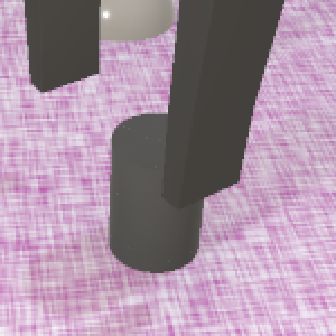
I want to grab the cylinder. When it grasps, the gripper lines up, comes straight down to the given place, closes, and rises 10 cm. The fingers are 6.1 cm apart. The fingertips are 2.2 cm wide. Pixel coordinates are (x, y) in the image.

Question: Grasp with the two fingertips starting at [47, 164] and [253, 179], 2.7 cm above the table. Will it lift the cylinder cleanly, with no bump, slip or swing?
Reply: Yes
